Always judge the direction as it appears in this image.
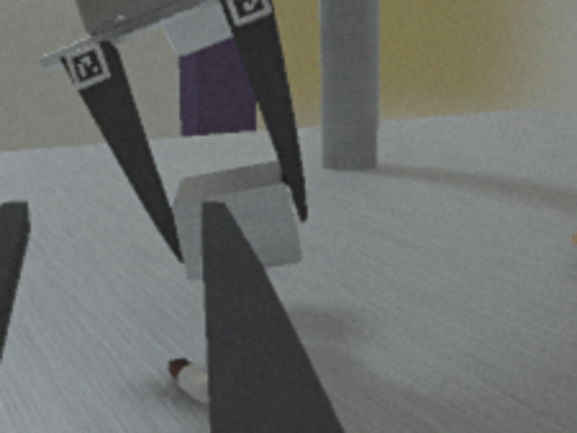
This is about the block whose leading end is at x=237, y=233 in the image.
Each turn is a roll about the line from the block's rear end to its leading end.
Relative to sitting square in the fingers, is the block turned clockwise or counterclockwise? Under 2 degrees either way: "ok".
Clockwise
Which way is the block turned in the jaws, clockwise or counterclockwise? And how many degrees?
10 degrees clockwise
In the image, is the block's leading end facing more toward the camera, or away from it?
Toward
